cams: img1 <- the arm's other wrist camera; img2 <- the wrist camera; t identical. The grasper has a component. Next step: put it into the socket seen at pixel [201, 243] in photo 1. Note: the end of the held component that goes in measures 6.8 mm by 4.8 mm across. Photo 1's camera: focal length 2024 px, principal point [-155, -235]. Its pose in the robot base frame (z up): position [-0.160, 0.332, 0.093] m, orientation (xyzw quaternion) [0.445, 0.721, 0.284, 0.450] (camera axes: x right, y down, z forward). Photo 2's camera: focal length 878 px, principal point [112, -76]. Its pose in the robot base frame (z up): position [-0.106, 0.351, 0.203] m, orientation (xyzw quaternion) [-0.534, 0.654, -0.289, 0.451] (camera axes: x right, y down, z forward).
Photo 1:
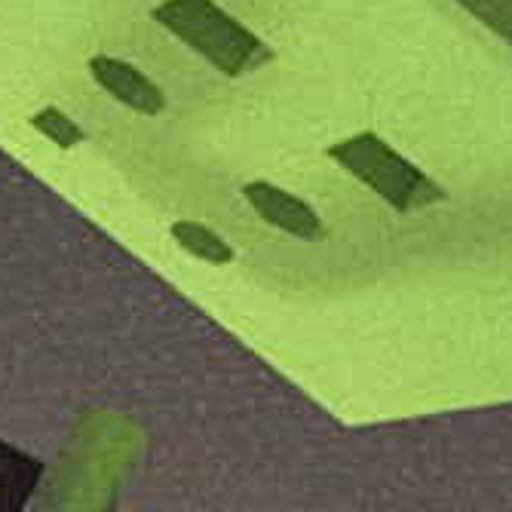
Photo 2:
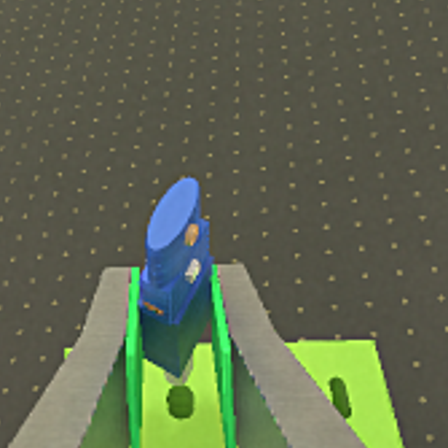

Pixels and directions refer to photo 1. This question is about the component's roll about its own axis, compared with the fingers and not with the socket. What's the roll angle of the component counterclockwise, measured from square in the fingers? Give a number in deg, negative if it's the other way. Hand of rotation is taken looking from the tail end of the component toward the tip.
-30

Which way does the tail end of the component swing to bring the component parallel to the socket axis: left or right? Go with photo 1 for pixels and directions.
Left

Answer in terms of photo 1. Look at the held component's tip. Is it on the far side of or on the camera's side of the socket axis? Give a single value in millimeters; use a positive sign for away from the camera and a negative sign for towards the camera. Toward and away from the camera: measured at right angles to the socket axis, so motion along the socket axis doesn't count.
-7.6

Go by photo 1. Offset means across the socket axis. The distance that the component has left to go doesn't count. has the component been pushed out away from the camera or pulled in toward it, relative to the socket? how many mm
pulled in toward the camera, 7.6 mm

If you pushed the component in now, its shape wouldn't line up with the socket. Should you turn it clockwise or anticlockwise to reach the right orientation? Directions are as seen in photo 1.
Turn it anticlockwise.

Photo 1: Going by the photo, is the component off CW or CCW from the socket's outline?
It's off 30° CW.

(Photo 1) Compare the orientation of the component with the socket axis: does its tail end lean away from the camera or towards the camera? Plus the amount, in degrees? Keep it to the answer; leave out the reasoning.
14° towards
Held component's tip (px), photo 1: [112, 428]
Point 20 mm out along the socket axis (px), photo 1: [84, 428]
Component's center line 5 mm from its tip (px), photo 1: [86, 477]
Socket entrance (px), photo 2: [180, 401]
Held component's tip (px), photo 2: [179, 368]
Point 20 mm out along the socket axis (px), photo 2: [177, 335]
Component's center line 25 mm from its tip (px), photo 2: [176, 307]
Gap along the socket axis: 20.7 mm
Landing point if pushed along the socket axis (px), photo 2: [182, 438]
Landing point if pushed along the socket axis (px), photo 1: [237, 229]
